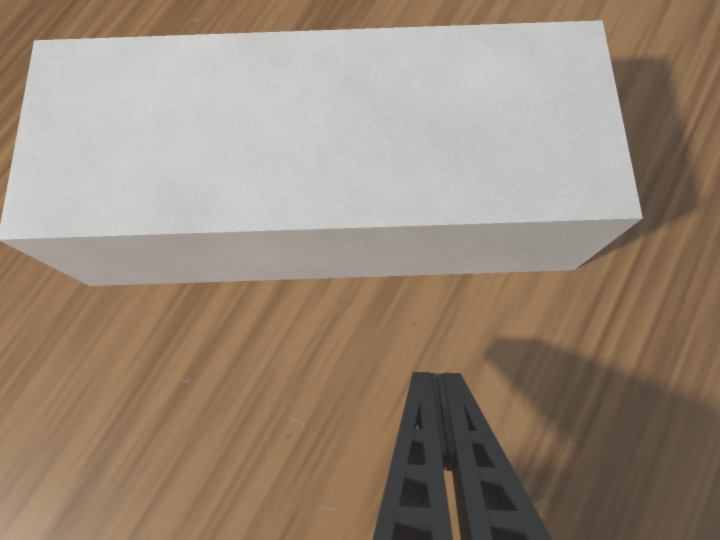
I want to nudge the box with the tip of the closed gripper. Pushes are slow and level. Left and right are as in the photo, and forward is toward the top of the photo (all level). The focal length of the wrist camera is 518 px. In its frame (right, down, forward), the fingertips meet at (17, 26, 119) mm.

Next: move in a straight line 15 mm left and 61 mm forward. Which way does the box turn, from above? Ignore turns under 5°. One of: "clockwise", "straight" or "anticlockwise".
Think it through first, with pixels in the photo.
The push goes from (435, 381) to (367, 146).
In the photo, it goes mostly up.
The center of mass is at (324, 164). Projected to the push's height, it's at (323, 156).
The push's line passes right of the center of mass.
Pushing up, right of the center of mass, turns it counterclockwise.
Answer: anticlockwise
